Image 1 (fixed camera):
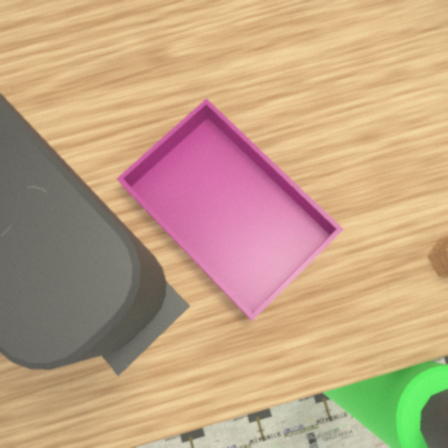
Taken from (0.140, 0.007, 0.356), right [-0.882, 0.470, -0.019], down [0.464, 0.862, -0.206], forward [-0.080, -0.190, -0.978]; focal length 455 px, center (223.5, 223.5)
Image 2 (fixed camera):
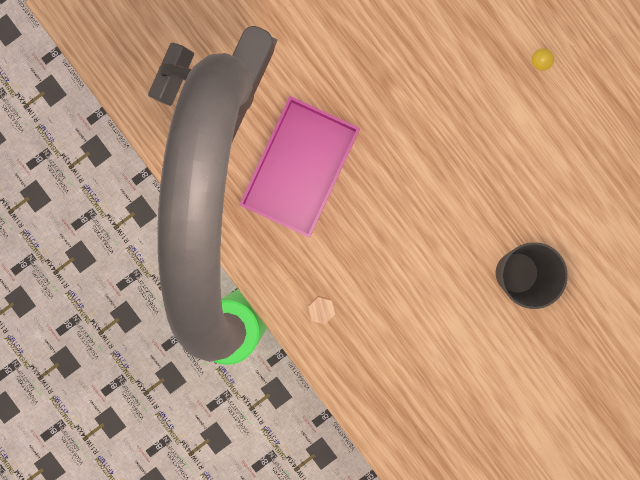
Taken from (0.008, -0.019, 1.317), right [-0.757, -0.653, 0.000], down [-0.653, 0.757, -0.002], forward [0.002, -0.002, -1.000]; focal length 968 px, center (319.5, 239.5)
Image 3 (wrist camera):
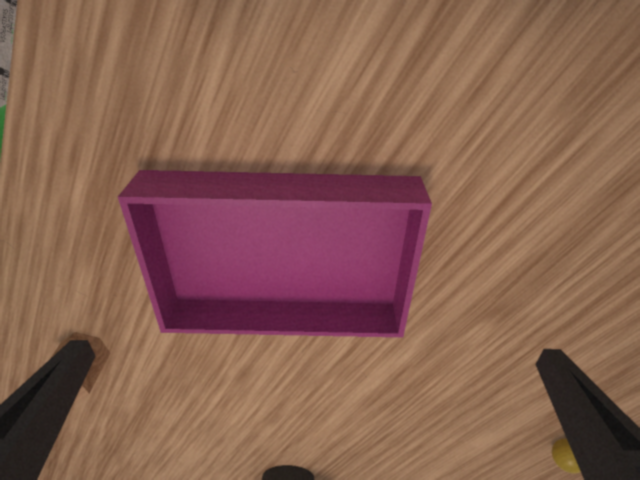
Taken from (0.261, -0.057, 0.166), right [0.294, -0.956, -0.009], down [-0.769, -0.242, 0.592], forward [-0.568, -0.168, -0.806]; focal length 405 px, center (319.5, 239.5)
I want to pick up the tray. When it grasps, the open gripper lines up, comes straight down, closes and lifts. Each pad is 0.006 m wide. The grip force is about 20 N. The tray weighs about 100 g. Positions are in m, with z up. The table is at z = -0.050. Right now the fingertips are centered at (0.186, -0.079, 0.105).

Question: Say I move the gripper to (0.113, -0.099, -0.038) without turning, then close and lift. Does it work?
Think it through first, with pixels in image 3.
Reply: Open fingertips: (233, 242) and (400, 245)
Their height above the table: 0.012 m
Way in: a finger hits the tray at (412, 262).
Answer: No.

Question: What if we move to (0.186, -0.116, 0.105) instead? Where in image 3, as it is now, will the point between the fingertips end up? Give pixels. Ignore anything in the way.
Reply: (456, 381)

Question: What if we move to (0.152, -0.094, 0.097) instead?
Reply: (333, 409)

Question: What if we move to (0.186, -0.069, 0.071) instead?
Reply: (287, 254)

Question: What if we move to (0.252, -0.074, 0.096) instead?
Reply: (409, 49)
